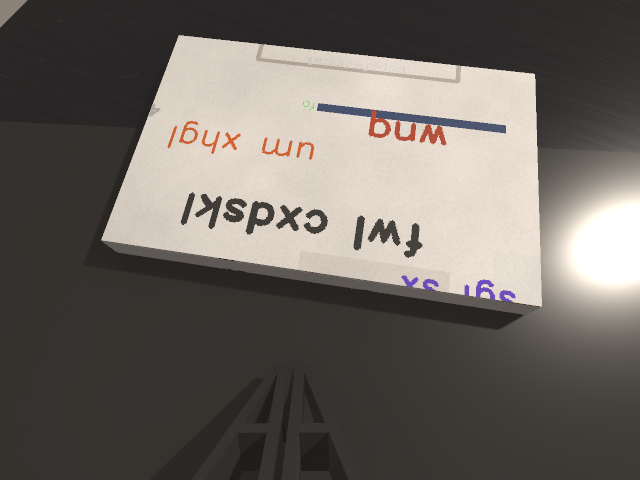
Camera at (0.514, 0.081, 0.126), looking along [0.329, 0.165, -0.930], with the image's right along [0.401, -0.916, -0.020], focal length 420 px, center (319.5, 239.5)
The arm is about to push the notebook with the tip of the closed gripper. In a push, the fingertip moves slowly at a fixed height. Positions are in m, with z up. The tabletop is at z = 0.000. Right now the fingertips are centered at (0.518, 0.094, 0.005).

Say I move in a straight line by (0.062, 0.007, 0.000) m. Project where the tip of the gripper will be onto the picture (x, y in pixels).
(353, 183)

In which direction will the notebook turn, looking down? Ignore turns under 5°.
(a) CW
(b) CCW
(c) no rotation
b
